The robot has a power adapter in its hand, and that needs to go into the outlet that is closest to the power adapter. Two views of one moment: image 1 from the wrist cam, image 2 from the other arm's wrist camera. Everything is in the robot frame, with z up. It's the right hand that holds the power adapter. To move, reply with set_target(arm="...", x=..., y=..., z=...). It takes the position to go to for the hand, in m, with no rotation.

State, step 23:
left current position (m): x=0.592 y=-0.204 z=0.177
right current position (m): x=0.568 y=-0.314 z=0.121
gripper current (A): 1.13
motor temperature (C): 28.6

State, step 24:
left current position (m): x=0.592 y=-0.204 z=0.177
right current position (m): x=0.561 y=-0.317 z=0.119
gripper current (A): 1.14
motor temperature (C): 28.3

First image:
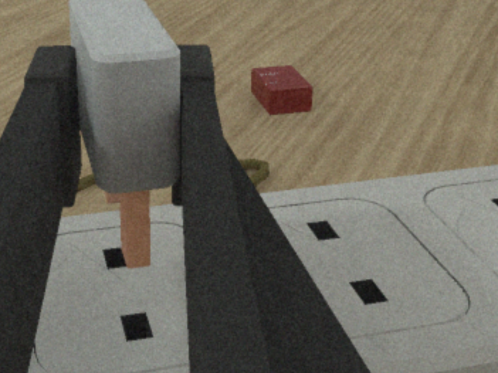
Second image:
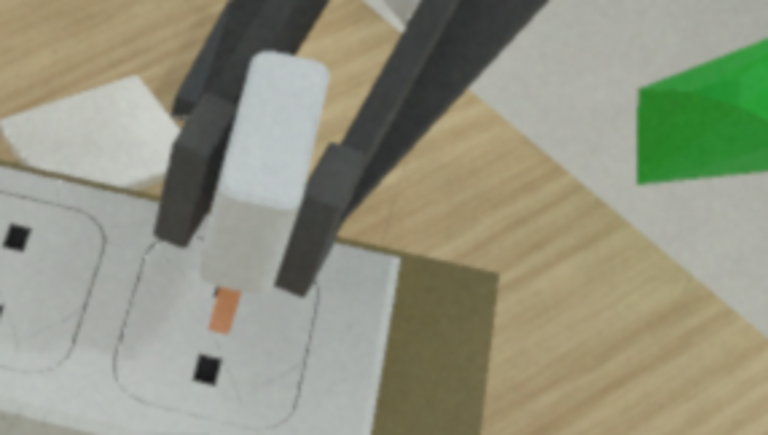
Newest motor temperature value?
28.3 C

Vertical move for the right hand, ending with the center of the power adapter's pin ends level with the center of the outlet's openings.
set_target(arm="right", x=0.561, y=-0.317, z=0.104)

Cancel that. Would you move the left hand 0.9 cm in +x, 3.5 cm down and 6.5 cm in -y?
set_target(arm="left", x=0.601, y=-0.269, z=0.142)
